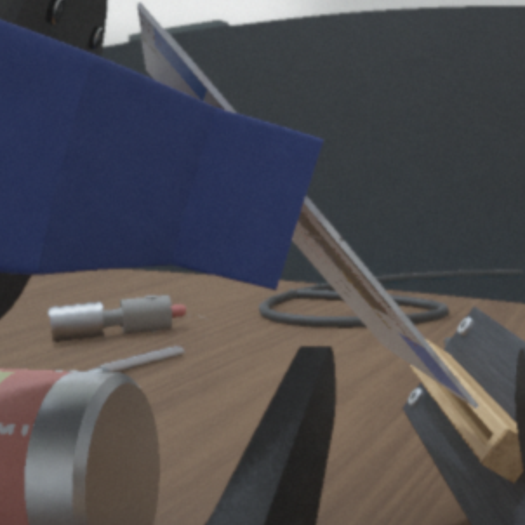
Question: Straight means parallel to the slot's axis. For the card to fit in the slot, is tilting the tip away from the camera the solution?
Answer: No
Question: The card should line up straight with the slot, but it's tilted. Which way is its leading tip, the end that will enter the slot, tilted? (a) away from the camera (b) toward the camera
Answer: a
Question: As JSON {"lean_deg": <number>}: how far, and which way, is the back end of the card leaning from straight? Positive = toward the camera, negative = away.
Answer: {"lean_deg": 4}
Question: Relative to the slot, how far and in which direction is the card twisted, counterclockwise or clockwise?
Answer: It's twisted 7° counterclockwise.
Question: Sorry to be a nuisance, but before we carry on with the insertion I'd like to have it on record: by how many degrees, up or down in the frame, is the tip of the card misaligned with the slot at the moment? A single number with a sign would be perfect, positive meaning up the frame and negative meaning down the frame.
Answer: -16°
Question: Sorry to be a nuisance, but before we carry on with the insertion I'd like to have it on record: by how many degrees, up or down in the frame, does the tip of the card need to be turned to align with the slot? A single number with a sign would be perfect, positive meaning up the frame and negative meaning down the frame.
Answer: +16°
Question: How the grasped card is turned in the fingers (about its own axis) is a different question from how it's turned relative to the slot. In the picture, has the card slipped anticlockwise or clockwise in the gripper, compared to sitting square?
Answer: anticlockwise
